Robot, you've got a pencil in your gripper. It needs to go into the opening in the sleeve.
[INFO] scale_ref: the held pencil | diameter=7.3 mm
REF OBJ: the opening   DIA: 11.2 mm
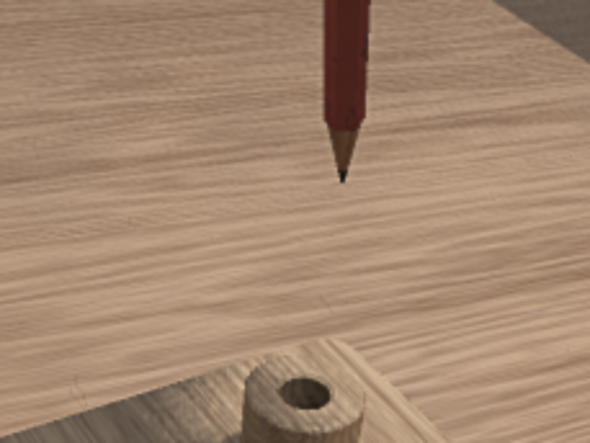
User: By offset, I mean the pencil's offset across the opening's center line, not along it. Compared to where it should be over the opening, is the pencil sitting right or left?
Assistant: right
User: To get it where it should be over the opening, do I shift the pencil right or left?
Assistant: left
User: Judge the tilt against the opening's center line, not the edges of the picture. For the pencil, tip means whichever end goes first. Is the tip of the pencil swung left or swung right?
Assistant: It's swung right.
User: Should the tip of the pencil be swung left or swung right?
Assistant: It should be swung left.
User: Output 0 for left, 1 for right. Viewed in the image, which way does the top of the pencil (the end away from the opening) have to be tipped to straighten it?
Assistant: 1
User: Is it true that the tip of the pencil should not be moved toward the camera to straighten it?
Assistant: No
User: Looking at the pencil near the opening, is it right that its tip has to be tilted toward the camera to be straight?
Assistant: Yes
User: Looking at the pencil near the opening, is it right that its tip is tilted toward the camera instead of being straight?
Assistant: No
